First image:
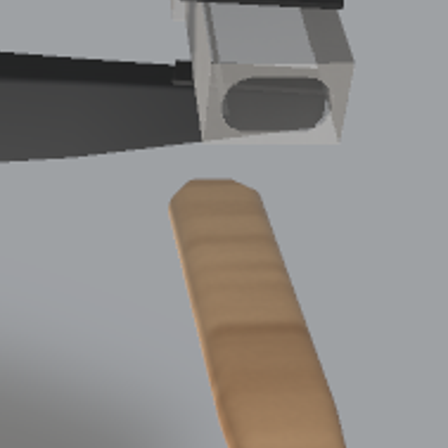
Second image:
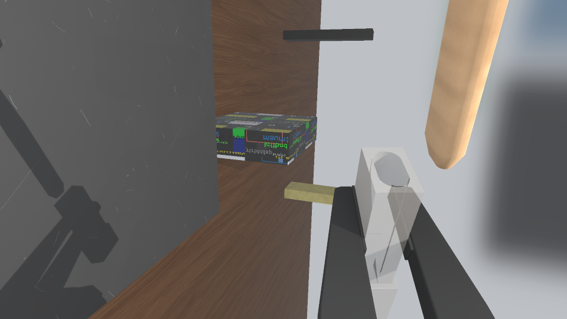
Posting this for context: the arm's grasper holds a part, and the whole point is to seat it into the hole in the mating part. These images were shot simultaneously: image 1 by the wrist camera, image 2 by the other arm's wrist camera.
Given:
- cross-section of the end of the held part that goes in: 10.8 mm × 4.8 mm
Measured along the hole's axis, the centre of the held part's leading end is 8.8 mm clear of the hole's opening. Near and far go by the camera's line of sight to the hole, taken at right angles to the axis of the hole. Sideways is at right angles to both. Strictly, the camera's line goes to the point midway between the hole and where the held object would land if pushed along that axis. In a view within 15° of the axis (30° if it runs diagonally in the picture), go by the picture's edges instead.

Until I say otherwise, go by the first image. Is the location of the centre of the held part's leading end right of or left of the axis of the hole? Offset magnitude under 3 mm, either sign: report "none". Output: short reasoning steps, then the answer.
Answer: Leading end at (210, 190), hole at (276, 105)
Gap along the axis ≈ 8.8 mm
Pushed straight in, it lands at (204, 150)
Its miss has a component of 79.4 px left
Scale that way ≈ 8.56 px/mm
Offset = 79.4 / 8.56 = 9.3 mm
Answer: left
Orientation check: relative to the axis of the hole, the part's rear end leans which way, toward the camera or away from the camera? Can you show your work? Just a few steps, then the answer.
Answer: Leading end at (210, 190)
30 mm back along its center line: (252, 332)
If it were straight, that would be at (232, 352)
The difference has a component of 14.3 px toward the camera
At about 7.74 px/mm, that's 14.3 / 7.74 = 1.8 mm
Its rear end leans asin(1.8 / 30) = 3° that way, so its leading end points away from the camera
Answer: toward
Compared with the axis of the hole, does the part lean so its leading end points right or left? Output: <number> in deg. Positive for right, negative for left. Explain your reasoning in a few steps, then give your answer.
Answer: Leading end at (210, 190)
30 mm back along its center line: (252, 332)
If it were straight, that would be at (232, 352)
The difference has a component of 23.5 px right
At about 10.17 px/mm, that's 23.5 / 10.17 = 2.3 mm
Its rear end leans asin(2.3 / 30) = 4° that way, so its leading end points left
Answer: -4
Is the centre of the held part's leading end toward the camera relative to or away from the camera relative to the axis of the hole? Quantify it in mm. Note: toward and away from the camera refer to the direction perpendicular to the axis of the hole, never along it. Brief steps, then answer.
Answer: The first image: leading end at (210, 190), hole at (276, 105)
The second image: leading end at (439, 159), hole at (390, 168)
Let g be the gap along the axis, d the offset away from the first image's camera, and s the offset to the right in the first image
s ≈ -9.3 mm
In the first image it looks 7.0 mm out along the axis: 0.5 g + 0.87 d + 0.05 s = 7.0
In the second image it looks 3.8 mm out along the axis: 0.79 g + 0.38 d + 0.48 s = 3.8
Solving: g = 8.8 mm, d = 3.5 mm
Answer: away, 3.5 mm
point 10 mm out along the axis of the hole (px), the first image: (286, 149)
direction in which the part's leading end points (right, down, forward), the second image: [0.10, 0.81, 0.57]
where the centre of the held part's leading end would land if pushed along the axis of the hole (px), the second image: (428, 191)
